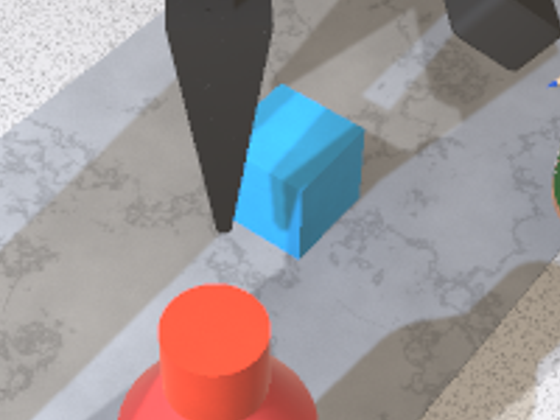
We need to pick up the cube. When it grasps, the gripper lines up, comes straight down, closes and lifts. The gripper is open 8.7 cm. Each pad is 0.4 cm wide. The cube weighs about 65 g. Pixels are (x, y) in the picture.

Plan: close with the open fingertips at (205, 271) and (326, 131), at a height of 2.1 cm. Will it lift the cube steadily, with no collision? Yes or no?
Yes
